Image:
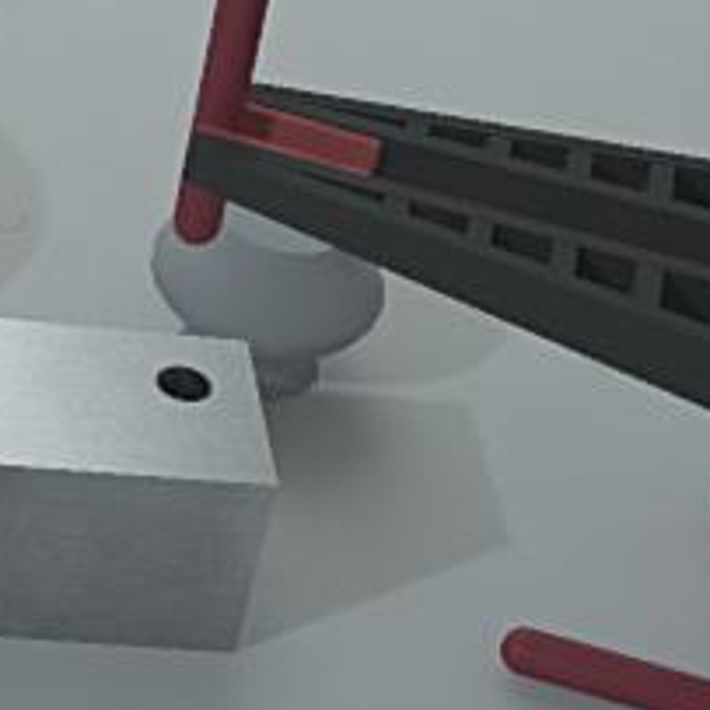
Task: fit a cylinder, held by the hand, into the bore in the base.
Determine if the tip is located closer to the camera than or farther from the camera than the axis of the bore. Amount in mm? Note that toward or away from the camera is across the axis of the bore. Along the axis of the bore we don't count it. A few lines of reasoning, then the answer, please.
Tip at (193, 241), bore at (183, 383)
Gap along the axis ≈ 24.1 mm
Pushed straight in, it lands at (161, 377)
Its miss has a component of 1.3 px farther from the camera
Scale that way ≈ 4.1 px/mm
Offset = 1.3 / 4.1 = 0.3 mm
Final answer: Farther, 0.3 mm
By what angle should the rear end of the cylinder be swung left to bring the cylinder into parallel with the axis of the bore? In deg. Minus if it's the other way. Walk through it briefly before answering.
Tip at (193, 241)
30 mm back along its center line: (230, 58)
If it were straight, that would be at (235, 61)
The difference has a component of 4.9 px left
At about 7.31 px/mm, that's 4.9 / 7.31 = 0.7 mm
Its rear end leans asin(0.7 / 30) = 1° that way, so its tip points right
Final answer: -1
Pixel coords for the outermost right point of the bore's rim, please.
(212, 390)
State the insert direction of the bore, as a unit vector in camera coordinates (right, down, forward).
[-0.19, 0.87, 0.45]
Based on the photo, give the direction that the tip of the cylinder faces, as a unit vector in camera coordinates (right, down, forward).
[-0.17, 0.88, 0.44]
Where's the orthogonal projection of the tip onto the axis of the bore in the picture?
(216, 248)
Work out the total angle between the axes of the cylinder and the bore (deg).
2 degrees
